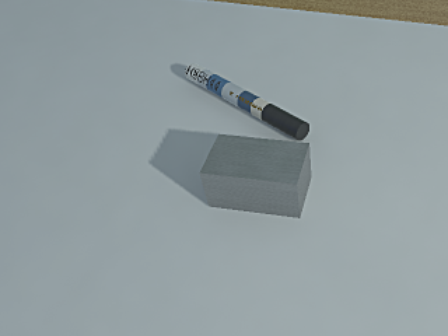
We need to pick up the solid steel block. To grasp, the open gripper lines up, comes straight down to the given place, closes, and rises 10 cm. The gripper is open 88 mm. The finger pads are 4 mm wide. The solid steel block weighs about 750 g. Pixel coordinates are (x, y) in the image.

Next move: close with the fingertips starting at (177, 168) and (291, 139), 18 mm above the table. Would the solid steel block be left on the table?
Yes.
